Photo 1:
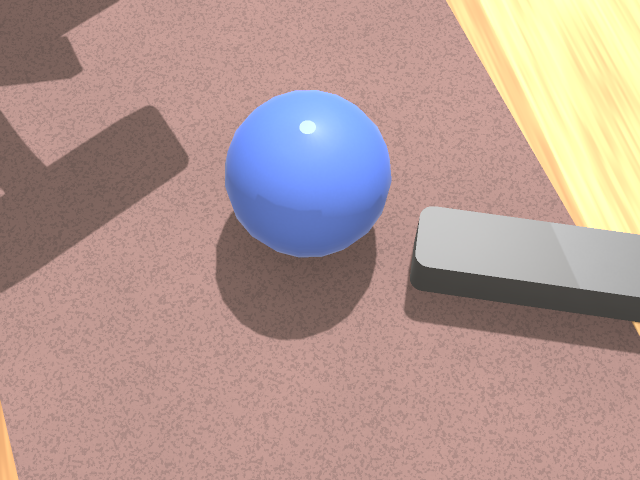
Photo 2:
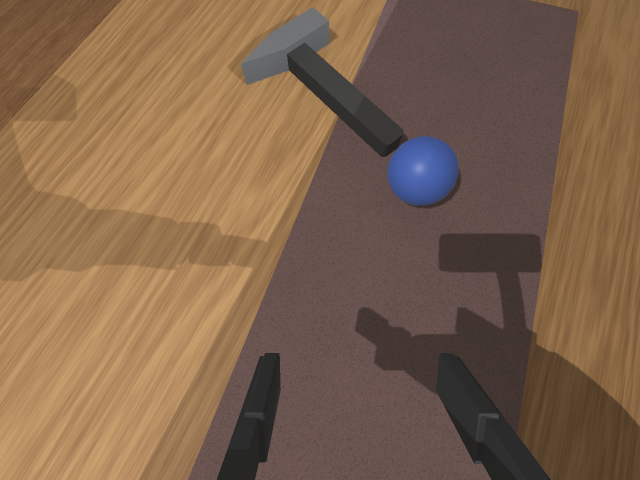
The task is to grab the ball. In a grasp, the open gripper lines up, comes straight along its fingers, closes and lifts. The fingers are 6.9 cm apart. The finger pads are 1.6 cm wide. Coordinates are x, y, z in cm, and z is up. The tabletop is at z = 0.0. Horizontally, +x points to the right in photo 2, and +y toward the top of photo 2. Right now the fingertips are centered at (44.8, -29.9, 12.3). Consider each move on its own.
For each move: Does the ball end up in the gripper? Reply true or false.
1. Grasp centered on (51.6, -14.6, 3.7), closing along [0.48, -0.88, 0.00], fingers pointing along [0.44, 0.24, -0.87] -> true
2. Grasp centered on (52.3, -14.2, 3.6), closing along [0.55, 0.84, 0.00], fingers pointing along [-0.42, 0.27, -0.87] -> true
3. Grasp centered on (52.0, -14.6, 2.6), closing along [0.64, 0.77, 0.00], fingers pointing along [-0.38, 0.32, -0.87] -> true
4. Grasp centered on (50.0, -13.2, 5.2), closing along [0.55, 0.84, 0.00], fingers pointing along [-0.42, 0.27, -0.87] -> false
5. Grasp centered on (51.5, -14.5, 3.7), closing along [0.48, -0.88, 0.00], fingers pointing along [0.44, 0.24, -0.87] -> true
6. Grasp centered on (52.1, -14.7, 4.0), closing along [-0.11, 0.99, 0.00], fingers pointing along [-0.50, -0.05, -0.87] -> true
